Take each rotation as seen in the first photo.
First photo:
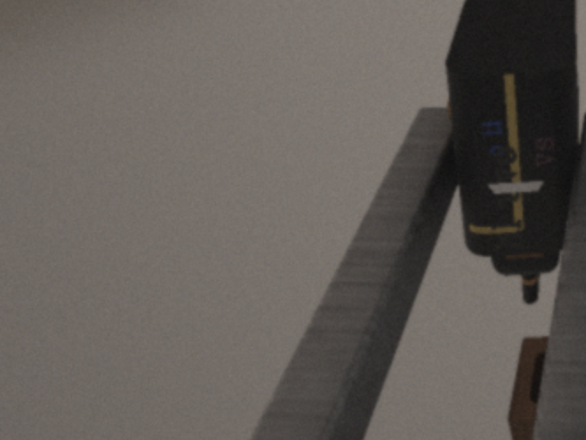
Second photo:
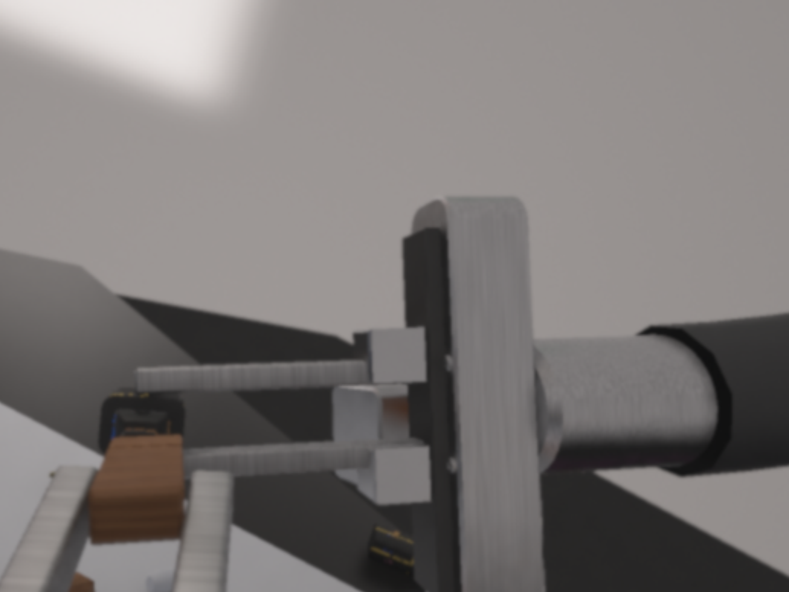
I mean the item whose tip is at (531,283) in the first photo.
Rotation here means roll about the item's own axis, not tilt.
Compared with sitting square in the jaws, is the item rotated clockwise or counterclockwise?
counterclockwise
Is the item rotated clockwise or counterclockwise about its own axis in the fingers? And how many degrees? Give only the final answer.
counterclockwise, 6°
